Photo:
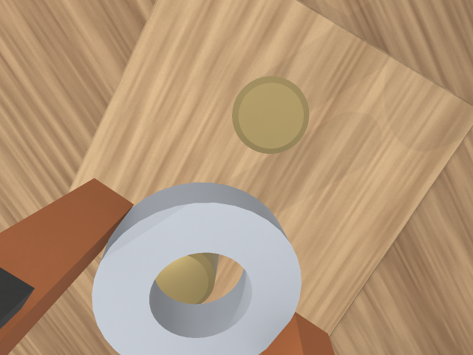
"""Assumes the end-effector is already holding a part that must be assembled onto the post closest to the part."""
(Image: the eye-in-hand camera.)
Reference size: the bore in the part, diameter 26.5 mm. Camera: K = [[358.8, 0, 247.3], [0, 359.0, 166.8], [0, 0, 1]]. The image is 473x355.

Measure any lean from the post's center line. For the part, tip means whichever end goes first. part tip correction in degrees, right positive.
12
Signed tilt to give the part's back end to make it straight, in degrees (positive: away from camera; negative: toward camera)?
-3°
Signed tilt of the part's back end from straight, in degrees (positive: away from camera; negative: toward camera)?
+3°
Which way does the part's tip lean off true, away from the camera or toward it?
Toward
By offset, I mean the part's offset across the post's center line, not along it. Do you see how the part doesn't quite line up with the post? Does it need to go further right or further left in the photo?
It needs to go further left.
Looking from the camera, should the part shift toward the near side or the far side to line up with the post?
Far side
